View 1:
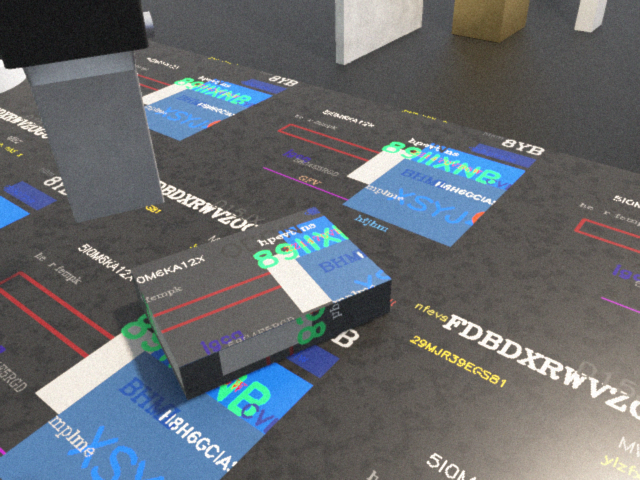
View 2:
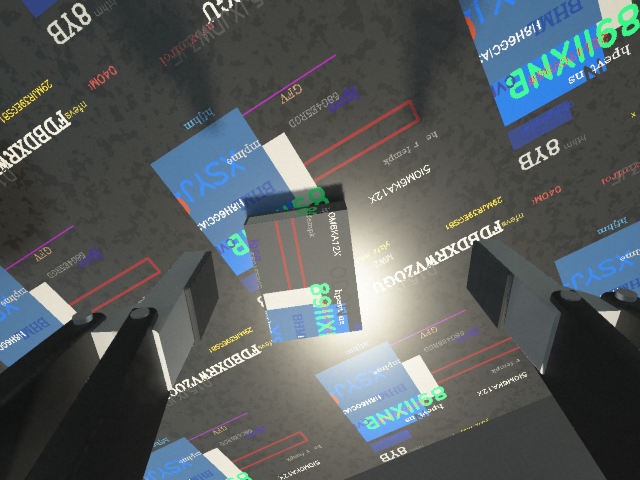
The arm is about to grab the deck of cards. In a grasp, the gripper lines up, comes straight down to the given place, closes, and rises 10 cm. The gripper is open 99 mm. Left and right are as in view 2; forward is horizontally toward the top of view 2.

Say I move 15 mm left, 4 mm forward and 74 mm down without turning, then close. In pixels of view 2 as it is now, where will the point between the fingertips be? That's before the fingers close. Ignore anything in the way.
(305, 203)

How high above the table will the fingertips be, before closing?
9 mm

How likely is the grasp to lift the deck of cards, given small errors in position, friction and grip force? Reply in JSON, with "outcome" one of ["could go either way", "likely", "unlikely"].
{"outcome": "could go either way"}

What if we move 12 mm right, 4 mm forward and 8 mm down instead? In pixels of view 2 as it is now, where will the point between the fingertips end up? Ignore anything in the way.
(370, 251)

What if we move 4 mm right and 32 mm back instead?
(350, 336)

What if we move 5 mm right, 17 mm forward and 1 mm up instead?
(356, 229)

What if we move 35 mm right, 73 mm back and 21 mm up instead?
(426, 446)

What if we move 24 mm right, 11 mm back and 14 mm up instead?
(410, 313)

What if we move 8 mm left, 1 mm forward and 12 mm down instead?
(322, 254)

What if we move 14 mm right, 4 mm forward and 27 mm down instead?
(369, 233)

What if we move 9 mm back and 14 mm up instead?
(345, 310)
